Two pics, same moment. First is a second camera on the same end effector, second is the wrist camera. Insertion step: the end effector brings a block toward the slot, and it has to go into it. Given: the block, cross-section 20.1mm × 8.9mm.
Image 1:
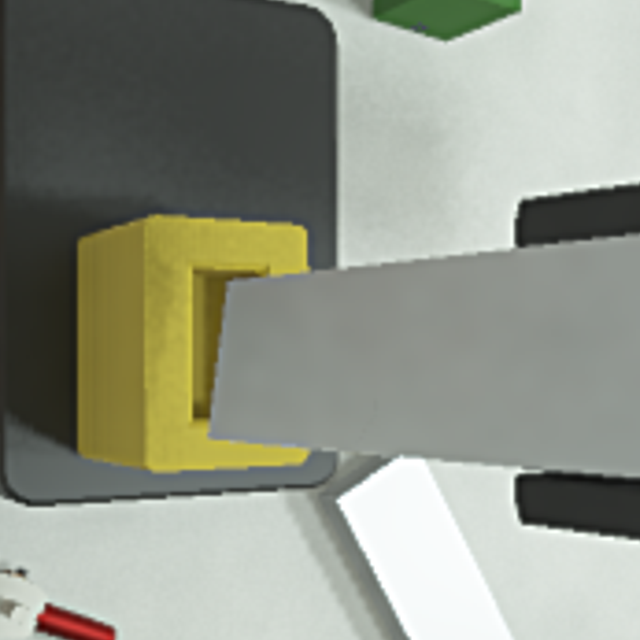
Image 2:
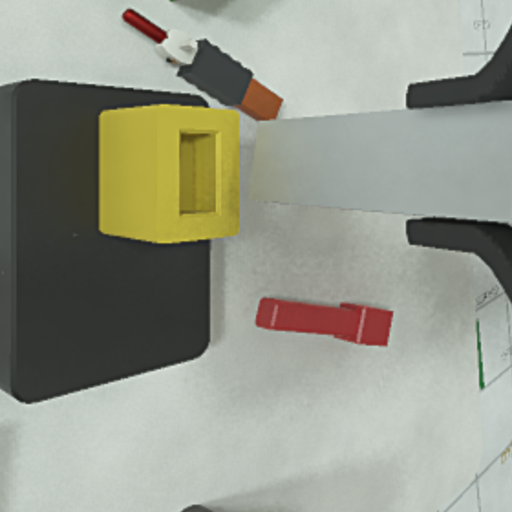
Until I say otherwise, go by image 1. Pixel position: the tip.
[248, 364]
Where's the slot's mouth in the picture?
[229, 344]
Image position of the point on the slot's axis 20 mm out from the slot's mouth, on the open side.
[288, 341]
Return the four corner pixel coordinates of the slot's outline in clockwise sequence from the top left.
[194, 267], [263, 270], [264, 418], [194, 420]
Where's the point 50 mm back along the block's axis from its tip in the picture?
[496, 362]
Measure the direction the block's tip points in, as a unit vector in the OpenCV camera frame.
[-0.66, 0.00, 0.75]
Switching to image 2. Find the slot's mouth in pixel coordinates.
[200, 173]
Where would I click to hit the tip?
[268, 162]
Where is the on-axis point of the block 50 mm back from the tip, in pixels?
[404, 163]
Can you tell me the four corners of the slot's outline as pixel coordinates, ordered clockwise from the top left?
[182, 132], [217, 134], [217, 212], [182, 214]
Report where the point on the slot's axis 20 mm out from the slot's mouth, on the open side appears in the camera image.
[244, 174]
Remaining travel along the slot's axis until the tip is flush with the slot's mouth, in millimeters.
21 mm
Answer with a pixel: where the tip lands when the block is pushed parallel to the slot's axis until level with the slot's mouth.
[220, 162]
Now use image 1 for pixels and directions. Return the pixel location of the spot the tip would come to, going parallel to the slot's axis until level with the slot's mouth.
[188, 364]
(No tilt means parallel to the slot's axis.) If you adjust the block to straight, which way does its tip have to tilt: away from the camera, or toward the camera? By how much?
Away from the camera, 5 degrees
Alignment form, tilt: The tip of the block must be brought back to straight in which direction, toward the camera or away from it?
The tip must be brought back 5° away from the camera.
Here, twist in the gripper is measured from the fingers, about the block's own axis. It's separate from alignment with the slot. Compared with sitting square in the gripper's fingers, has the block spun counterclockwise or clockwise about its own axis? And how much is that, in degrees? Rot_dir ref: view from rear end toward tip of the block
clockwise, 8 degrees
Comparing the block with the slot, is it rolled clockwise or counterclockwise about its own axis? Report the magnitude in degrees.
clockwise, 8 degrees
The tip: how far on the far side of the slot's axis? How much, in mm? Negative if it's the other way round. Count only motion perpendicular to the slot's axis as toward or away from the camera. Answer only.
-6
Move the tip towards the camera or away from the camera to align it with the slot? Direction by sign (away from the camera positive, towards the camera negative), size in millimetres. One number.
+6
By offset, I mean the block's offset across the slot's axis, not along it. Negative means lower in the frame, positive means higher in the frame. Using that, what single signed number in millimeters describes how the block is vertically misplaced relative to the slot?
-3 mm
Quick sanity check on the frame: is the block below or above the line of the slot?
Below
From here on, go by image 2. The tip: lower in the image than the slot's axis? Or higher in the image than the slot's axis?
higher
